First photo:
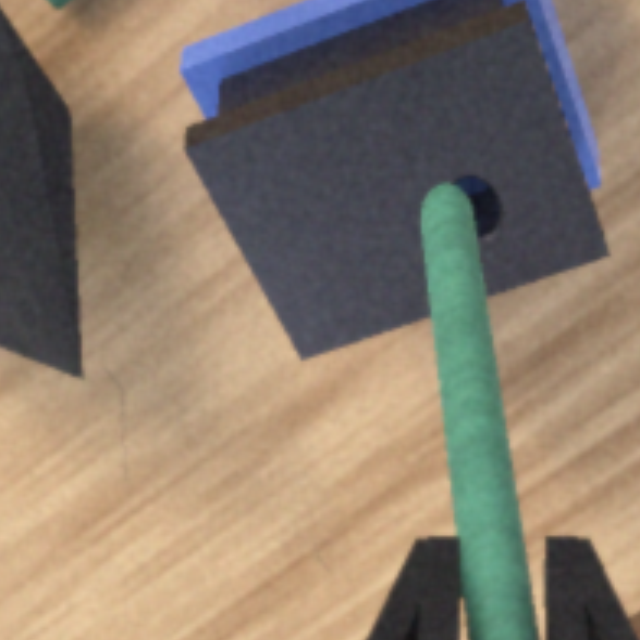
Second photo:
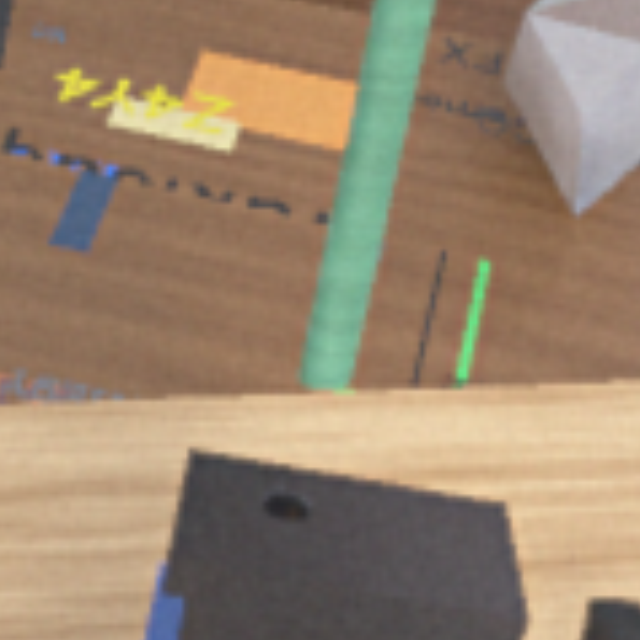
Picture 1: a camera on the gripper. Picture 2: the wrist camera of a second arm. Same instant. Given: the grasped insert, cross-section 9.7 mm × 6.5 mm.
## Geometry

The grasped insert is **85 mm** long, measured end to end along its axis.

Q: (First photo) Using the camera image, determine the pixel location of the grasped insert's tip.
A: (446, 219)

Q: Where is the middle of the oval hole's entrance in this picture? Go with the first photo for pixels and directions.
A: (475, 209)

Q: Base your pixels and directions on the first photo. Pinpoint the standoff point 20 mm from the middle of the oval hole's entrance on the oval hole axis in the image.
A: (486, 288)

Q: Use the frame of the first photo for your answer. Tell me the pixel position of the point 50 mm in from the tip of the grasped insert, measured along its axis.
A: (482, 484)

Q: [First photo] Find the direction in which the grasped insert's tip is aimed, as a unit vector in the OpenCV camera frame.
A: [-0.10, -0.72, 0.68]

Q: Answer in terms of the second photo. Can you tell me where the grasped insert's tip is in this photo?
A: (324, 377)

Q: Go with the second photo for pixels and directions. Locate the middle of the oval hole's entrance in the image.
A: (287, 504)

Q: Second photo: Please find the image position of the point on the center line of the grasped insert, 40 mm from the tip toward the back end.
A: (391, 63)

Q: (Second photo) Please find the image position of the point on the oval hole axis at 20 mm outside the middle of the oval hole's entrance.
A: (315, 378)

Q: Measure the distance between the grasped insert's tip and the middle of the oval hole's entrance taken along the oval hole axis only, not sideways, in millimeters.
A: 25.9 mm

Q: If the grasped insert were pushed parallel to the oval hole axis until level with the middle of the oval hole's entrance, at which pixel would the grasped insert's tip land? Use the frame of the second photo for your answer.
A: (285, 550)

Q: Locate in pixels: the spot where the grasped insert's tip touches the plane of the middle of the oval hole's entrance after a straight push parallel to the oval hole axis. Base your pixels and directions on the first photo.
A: (435, 116)

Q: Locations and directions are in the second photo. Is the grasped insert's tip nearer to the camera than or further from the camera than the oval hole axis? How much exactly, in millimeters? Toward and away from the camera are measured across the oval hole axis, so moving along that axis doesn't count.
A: nearer, 15.4 mm

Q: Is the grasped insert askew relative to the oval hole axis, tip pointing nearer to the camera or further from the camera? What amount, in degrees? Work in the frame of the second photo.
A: 0°

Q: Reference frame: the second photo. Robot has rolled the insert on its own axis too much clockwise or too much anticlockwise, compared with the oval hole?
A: clockwise

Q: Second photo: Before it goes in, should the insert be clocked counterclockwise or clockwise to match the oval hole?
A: counterclockwise
